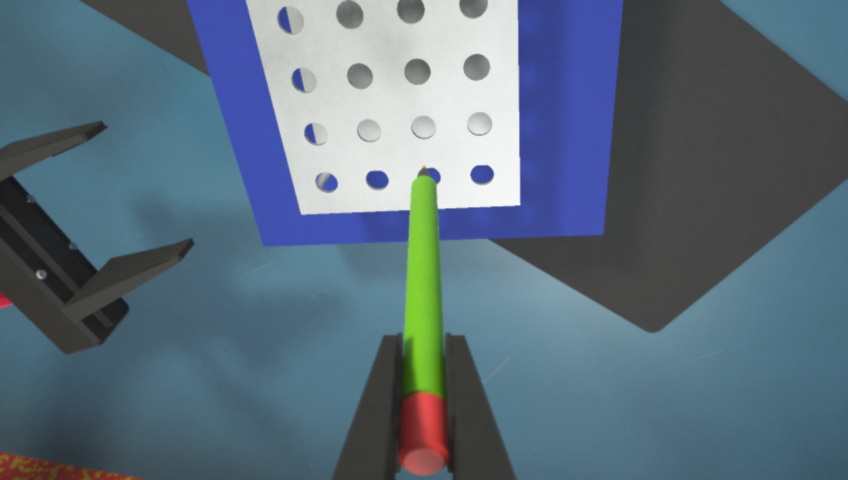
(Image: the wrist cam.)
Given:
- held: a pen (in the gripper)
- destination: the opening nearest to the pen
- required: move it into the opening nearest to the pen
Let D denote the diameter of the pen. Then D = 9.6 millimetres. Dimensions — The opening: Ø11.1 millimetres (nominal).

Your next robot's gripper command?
Tilt the pen's rear end 5 degrees left and 4 degrees farther from the camera, pivoting on its leading end. Move the pen 3.6 mm left and 3.7 mm closer to the camera. Then slide it straight in.
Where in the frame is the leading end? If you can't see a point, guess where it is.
(424, 165)
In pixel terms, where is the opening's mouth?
(423, 127)
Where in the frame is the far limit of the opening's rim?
(421, 139)
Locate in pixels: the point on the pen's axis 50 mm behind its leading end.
(424, 228)
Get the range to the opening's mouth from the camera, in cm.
25.0 cm
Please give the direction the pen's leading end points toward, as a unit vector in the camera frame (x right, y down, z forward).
[0.00, -0.52, 0.86]
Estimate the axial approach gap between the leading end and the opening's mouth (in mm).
28.9 mm
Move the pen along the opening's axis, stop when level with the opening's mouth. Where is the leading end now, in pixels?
(429, 137)
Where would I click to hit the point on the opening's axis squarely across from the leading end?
(416, 155)
